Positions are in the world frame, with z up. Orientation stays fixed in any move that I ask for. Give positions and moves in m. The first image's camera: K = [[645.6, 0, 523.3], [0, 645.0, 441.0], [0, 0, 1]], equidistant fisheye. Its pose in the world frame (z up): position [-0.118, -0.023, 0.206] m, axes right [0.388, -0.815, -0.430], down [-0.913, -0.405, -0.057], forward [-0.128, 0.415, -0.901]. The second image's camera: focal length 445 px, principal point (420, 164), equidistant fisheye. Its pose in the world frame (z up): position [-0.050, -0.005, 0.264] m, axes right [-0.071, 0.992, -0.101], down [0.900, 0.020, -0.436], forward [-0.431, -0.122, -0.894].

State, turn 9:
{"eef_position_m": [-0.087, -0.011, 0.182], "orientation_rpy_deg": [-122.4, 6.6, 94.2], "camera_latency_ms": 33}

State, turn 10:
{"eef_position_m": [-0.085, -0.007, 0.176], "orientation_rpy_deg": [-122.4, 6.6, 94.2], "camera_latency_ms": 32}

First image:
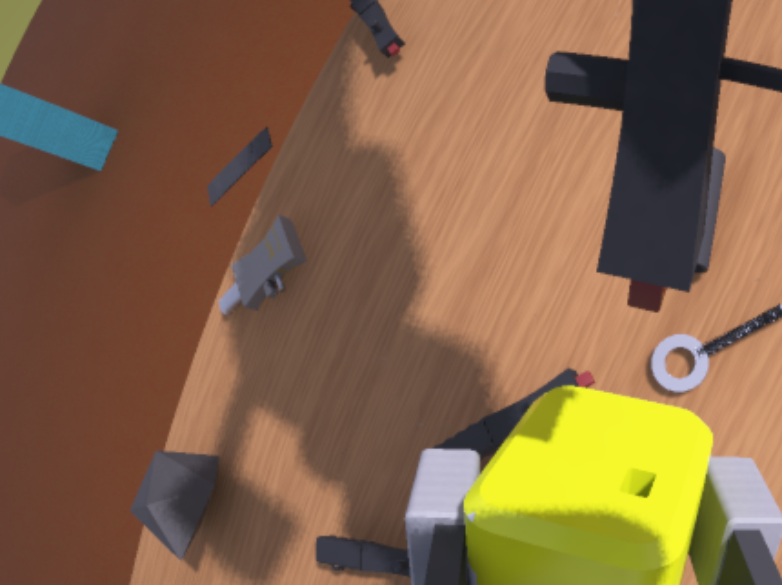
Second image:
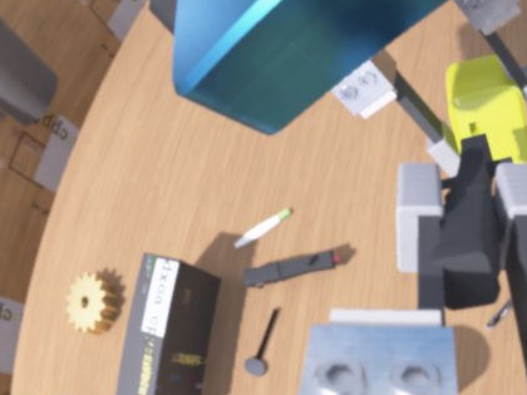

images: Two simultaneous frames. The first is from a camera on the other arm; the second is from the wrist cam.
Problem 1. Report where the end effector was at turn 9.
[-0.087, -0.011, 0.182]

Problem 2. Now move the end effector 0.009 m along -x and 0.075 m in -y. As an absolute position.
[-0.094, -0.082, 0.176]

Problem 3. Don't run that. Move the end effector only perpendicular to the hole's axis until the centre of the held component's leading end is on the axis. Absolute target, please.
[-0.082, -0.006, 0.172]
